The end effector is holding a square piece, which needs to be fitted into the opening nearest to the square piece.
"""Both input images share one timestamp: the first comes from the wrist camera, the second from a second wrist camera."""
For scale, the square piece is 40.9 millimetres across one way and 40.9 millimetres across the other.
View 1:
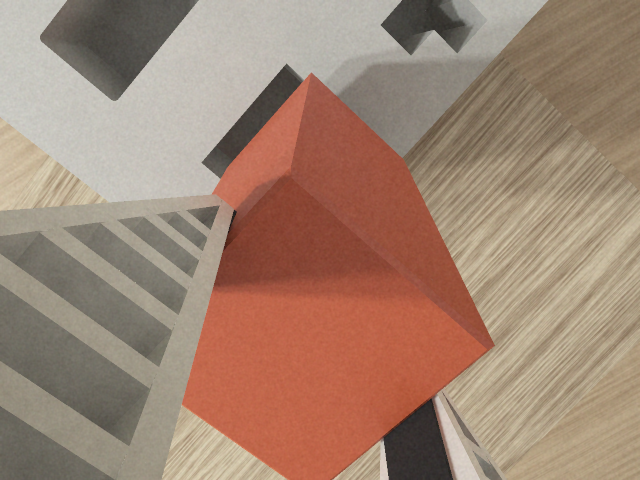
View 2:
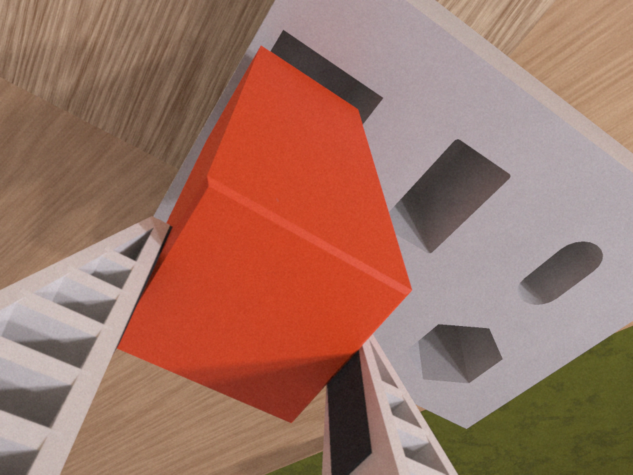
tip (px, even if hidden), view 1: (315, 162)
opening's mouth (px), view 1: (292, 157)
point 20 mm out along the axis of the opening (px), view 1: (294, 166)
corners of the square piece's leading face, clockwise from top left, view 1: (311, 76), (399, 159), (319, 239), (232, 165)
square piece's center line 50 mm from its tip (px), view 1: (312, 212)
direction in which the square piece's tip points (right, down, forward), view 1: [0.01, -0.38, 0.93]
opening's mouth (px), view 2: (302, 112)
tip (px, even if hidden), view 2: (281, 124)
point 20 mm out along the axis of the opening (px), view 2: (298, 135)
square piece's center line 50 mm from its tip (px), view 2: (273, 179)
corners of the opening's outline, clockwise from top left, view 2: (283, 29), (383, 97), (319, 180), (226, 125)
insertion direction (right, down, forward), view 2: [0.06, -0.60, 0.80]
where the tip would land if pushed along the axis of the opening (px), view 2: (284, 113)
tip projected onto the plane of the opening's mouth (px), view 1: (313, 158)
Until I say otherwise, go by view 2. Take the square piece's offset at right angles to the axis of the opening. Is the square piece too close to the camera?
No.
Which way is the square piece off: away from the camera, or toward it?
away
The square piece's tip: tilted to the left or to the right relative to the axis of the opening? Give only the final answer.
left
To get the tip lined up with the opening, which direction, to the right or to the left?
right
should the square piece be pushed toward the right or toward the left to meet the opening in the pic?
toward the right
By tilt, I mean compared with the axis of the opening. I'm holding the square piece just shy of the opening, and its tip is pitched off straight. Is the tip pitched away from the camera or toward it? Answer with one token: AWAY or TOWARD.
AWAY
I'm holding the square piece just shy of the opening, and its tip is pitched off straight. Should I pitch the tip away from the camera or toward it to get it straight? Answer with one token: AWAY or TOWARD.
TOWARD
